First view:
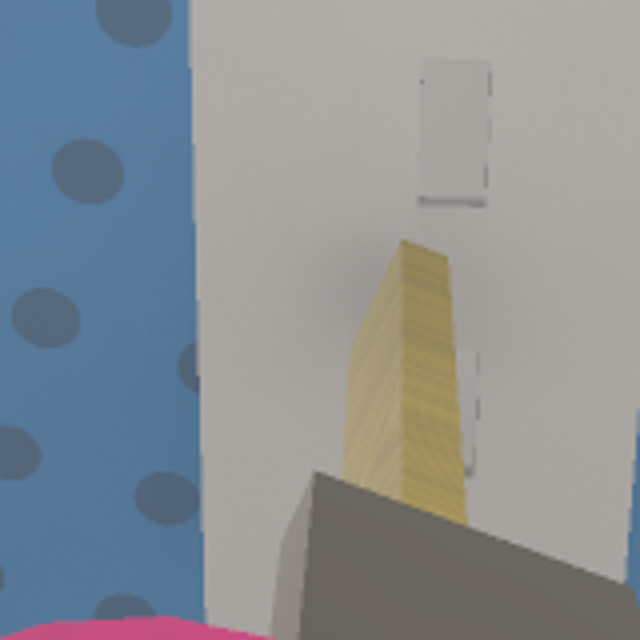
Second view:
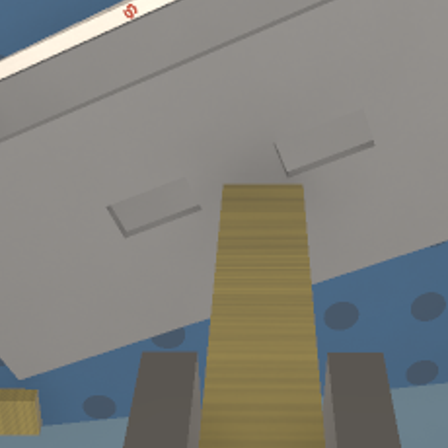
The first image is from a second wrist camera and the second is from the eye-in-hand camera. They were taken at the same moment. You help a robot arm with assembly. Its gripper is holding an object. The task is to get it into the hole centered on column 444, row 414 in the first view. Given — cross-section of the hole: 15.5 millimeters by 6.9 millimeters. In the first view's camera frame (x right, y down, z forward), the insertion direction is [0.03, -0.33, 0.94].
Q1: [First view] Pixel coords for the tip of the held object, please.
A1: (398, 303)
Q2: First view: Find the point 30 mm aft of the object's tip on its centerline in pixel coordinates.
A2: (398, 462)
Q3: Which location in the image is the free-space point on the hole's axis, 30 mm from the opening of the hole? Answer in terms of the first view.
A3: (445, 591)
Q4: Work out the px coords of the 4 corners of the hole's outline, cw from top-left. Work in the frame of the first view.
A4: (413, 348), (480, 350), (474, 478), (410, 476)
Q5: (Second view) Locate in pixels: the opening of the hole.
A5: (324, 144)
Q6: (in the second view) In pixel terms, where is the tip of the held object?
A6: (262, 197)
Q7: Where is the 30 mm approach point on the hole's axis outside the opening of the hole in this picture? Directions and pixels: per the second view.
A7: (339, 242)
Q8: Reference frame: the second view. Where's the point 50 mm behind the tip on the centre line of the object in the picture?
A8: (262, 390)
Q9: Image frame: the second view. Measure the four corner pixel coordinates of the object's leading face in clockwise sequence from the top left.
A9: (223, 183), (303, 184), (301, 210), (223, 210)
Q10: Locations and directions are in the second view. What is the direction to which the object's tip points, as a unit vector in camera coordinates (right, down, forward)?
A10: [0.01, -0.65, 0.76]
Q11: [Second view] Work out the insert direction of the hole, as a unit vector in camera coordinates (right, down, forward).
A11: [0.00, -0.67, 0.74]
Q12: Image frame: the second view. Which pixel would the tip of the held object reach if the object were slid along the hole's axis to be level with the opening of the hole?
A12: (262, 196)
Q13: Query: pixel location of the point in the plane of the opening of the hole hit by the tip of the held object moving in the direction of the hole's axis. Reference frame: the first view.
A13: (398, 302)
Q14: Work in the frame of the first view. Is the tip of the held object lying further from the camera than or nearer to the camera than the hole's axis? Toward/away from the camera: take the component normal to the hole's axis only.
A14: Nearer
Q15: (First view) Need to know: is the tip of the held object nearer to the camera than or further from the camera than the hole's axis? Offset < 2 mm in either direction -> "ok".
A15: Nearer
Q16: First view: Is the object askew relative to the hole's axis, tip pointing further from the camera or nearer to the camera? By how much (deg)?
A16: 0°
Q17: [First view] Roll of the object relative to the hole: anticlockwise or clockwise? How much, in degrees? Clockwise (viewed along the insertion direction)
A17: Clockwise, 22°
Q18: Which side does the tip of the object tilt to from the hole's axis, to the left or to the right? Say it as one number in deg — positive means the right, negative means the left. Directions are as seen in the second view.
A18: 0
